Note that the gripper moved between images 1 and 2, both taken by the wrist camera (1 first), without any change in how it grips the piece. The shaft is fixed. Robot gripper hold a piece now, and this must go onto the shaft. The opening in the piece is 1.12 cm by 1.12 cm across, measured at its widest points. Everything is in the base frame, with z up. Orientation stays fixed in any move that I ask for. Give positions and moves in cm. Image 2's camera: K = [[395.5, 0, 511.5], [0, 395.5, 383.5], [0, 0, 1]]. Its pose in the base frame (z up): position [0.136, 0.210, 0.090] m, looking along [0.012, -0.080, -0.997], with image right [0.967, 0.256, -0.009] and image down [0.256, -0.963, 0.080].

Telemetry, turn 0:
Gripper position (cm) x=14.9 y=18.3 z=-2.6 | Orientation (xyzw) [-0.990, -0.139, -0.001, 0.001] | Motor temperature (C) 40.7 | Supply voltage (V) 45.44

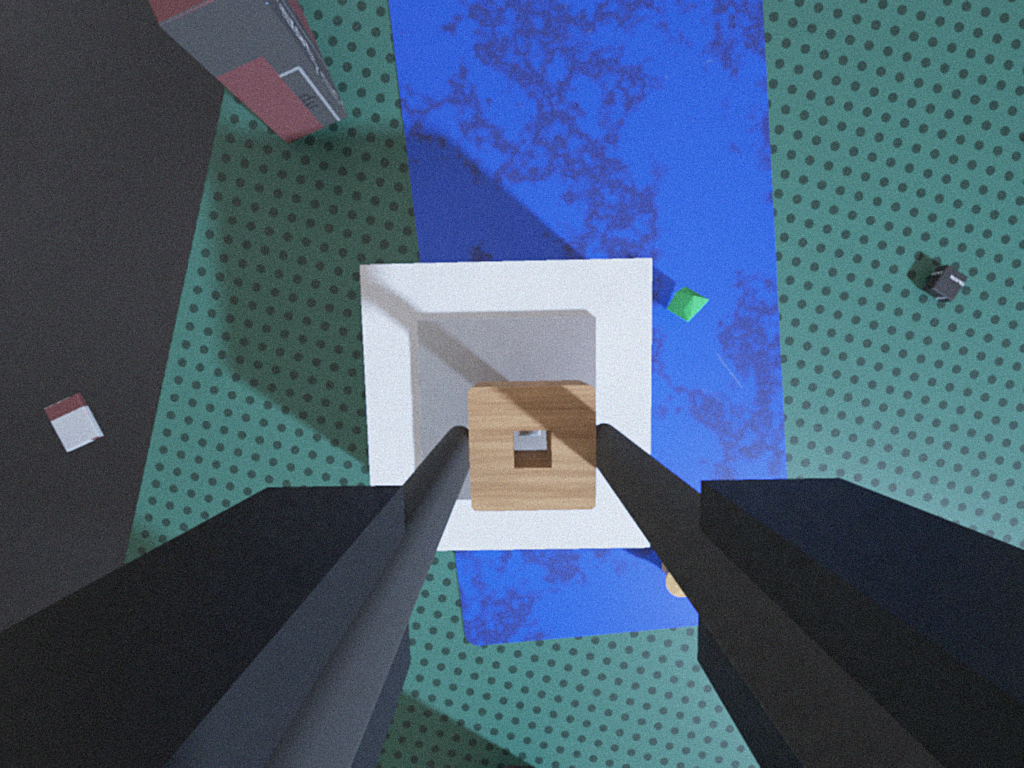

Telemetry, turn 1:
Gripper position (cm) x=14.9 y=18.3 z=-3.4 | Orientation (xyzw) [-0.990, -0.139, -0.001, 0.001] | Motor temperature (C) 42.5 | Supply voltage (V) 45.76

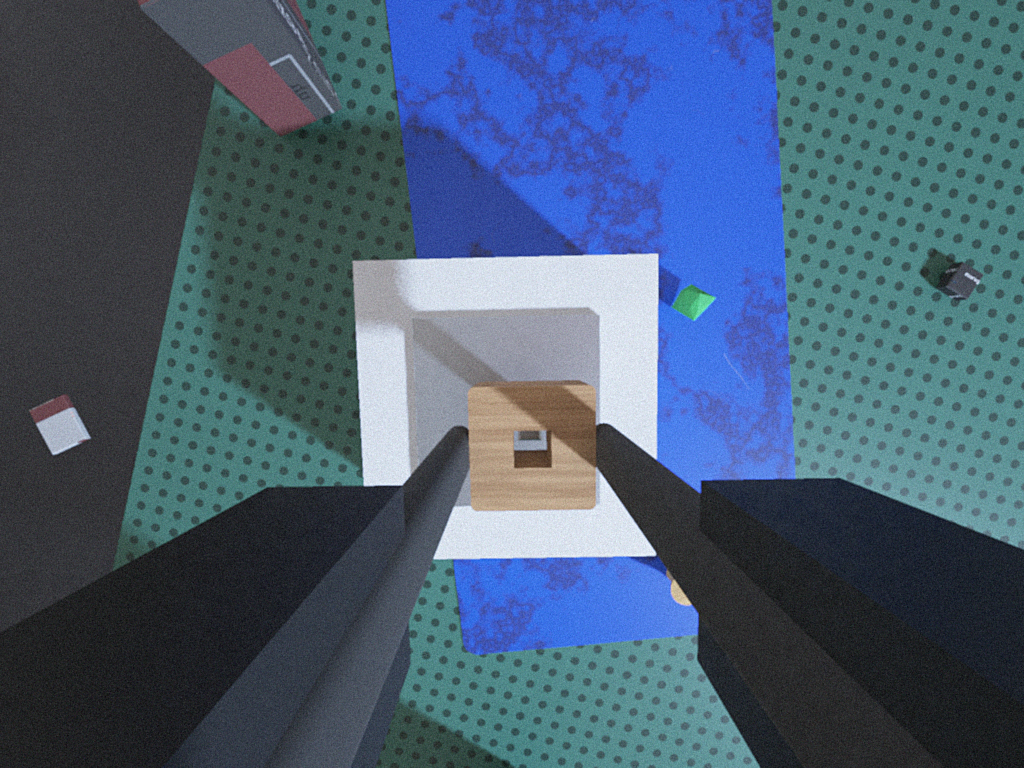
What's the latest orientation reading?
[-0.990, -0.139, -0.001, 0.001]
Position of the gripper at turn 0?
x=14.9 y=18.3 z=-2.6
